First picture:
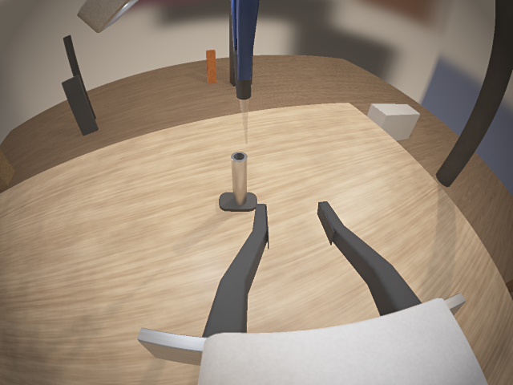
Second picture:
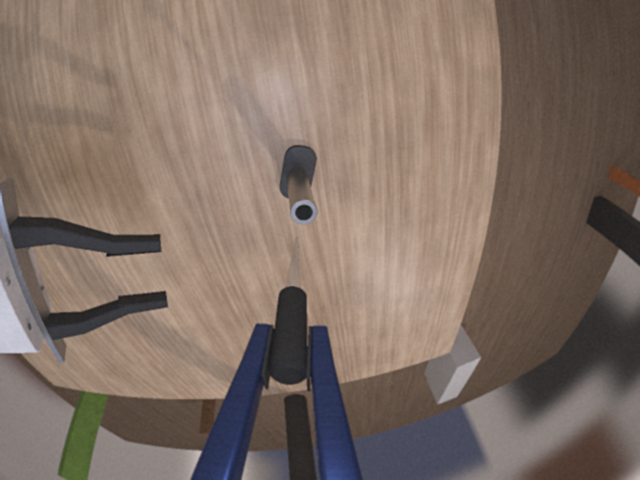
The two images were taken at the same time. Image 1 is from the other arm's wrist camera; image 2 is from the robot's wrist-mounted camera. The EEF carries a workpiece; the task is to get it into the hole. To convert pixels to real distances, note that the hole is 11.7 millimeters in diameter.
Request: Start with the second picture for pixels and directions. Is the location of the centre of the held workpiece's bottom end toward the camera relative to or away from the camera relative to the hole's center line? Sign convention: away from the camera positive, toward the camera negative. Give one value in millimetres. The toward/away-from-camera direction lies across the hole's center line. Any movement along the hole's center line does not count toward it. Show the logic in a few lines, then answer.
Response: The second picture: leading end at (296, 237), hole at (303, 212)
The first picture: leading end at (246, 144), hole at (239, 156)
Let g be the gap along the axis, d the offset away from the second picture's camera, and s the offset to the right in the second picture
s ≈ -6.7 mm
In the second picture it looks 13.8 mm out along the axis: 0.44 g + 0.9 d + 0.04 s = 13.8
In the first picture it looks 12.2 mm out along the axis: 0.77 g + 0.17 d + 0.62 s = 12.2
Solving: g = 19.9 mm, d = 5.9 mm
Answer: 5.9
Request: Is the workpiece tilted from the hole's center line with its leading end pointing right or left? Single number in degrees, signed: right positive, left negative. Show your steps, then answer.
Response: Leading end at (296, 237)
50 mm back along its center line: (293, 290)
If it were straight, that would be at (304, 296)
The difference has a component of 9.7 px left
At about 2.3 px/mm, that's 9.7 / 2.3 = 4.2 mm
Its rear end leans asin(4.2 / 50) = 5° that way, so its leading end points right
Answer: 5
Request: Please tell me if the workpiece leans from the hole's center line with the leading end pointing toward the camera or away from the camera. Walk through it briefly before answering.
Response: If it were straight, the workpiece would be seen about 31° from end-on
It's seen about 27° from end-on
Its rear end leans 31 - 27 = 4° toward the camera, so its leading end points away from the camera
Answer: away
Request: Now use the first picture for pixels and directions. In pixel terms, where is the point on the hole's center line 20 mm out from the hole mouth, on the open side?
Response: (238, 141)
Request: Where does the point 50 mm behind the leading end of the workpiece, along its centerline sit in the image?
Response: (244, 100)
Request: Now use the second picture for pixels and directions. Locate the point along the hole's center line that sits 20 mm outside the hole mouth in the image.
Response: (306, 227)
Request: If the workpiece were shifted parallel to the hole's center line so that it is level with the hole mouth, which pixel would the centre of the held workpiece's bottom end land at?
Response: (294, 222)
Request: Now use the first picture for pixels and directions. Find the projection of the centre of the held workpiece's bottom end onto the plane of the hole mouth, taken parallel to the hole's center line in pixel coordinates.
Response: (246, 159)
